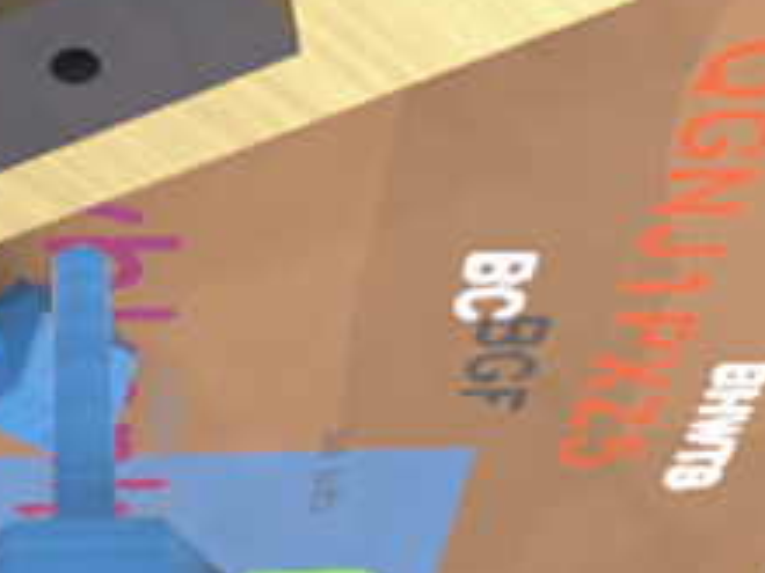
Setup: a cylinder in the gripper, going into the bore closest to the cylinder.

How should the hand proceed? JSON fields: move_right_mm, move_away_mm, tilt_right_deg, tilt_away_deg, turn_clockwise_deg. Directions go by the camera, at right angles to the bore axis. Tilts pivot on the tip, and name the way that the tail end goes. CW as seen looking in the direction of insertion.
{"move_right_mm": -0.1, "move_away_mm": -0.1, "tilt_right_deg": 0, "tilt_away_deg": 0, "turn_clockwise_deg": 0}
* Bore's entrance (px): (75, 66)
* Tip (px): (80, 256)
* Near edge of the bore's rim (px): (74, 47)
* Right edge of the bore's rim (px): (101, 65)
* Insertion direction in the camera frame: [-0.03, -0.67, 0.74]
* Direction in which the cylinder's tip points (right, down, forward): [-0.03, -0.67, 0.74]
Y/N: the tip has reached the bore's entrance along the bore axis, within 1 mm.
No
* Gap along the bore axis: 20.7 mm
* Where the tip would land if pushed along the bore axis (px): (76, 66)
